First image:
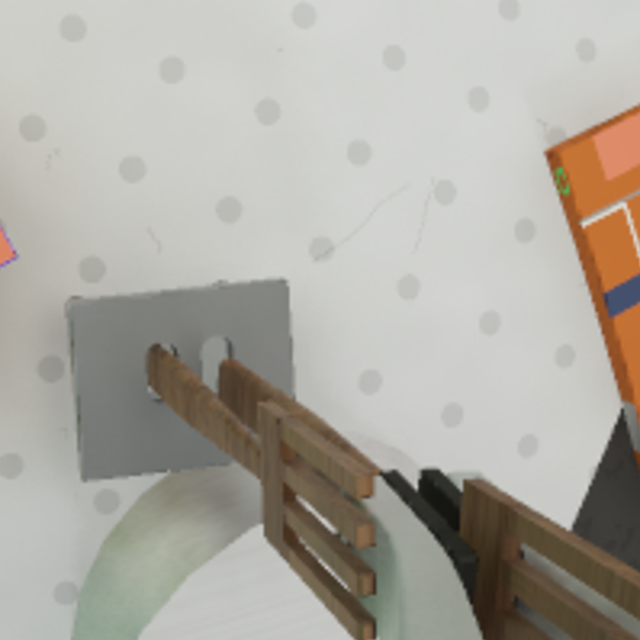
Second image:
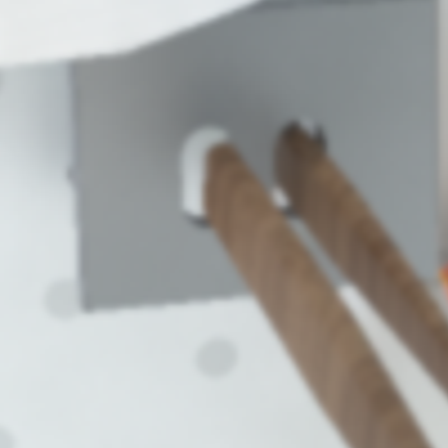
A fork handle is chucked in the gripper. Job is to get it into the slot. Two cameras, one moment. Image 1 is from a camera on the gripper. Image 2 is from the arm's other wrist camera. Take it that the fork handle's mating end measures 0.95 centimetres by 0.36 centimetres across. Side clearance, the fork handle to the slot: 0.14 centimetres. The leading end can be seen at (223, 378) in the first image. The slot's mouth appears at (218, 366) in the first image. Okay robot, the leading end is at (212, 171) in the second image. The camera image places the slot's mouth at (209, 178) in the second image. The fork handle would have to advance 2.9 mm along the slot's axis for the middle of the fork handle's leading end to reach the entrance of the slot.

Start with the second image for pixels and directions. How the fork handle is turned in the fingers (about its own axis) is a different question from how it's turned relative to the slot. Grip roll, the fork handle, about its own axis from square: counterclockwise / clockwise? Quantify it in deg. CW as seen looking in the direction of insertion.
0°
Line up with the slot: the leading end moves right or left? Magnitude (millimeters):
Right, 0.4 mm
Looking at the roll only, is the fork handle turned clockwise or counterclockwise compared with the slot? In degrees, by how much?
Clockwise, 5°
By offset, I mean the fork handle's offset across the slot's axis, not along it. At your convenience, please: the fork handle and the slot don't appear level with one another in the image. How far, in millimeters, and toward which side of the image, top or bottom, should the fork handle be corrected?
Toward the bottom, 1.8 mm
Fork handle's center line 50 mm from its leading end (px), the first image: (302, 438)
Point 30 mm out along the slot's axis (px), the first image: (260, 396)
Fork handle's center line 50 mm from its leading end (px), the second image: (324, 342)
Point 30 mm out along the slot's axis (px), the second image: (269, 272)
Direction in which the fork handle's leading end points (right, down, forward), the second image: [0.03, -0.27, 0.96]
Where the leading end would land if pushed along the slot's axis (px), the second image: (207, 163)
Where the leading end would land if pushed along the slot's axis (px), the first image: (219, 376)
